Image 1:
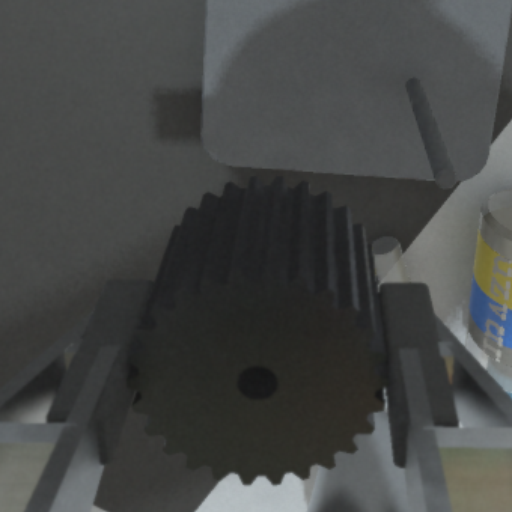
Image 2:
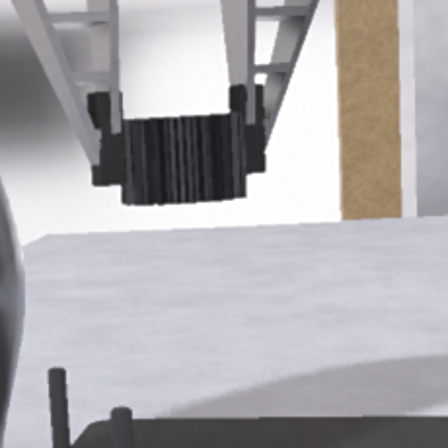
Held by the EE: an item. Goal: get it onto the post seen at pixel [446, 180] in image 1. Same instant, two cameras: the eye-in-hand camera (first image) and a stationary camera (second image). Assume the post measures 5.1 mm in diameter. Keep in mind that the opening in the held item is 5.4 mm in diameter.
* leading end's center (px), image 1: (269, 270)
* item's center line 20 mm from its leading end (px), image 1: (259, 366)
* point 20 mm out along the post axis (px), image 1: (465, 232)
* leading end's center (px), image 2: (184, 200)
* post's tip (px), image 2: (56, 368)
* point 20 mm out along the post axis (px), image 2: (51, 295)
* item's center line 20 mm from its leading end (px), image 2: (180, 126)
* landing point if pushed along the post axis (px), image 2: (191, 356)
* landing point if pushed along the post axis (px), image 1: (283, 146)
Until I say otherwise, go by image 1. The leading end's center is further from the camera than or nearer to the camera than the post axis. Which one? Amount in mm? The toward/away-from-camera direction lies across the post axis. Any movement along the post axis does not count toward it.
nearer, 13.5 mm
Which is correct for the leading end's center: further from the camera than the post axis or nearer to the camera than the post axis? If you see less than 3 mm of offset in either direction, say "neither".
nearer
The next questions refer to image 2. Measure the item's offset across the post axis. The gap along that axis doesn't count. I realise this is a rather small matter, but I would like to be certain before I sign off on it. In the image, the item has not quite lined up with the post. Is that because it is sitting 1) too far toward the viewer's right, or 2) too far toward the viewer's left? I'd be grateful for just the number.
1
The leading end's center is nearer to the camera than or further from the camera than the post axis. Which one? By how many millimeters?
further, 6.6 mm
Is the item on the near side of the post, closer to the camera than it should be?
No
